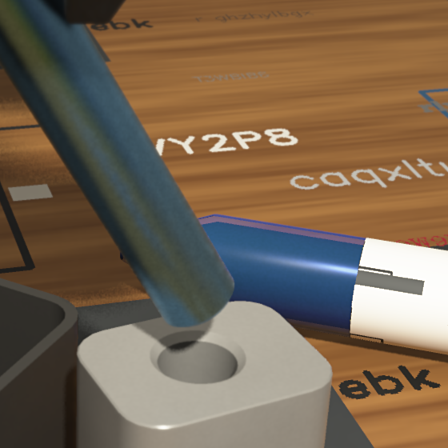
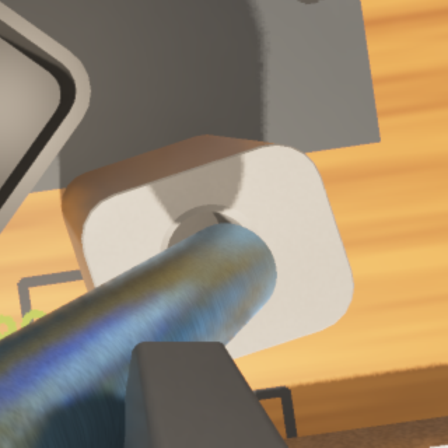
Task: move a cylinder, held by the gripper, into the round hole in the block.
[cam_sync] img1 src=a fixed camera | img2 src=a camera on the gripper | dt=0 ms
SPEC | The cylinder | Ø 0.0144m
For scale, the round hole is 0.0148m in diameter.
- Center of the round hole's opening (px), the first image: (197,356)
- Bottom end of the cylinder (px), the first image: (200,303)
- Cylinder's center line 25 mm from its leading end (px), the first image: (136,198)
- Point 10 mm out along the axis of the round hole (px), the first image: (200,309)
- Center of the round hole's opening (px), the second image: (212,257)
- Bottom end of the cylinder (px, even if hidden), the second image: (230,268)
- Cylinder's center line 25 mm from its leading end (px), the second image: (181,306)
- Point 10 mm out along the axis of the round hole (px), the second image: (228,268)
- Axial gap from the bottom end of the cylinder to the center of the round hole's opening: 11.3 mm
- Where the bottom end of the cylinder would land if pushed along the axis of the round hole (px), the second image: (212,255)
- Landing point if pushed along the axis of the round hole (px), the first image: (197,355)

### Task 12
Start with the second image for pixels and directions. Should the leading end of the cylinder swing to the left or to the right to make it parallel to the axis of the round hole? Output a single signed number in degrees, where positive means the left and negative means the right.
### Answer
29

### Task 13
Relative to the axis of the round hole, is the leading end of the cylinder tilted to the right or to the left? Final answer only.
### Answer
Right

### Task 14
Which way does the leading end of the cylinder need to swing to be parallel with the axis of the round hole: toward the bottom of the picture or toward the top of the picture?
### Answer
Down

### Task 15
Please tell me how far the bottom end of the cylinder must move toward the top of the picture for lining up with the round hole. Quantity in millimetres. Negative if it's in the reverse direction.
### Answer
-0.2
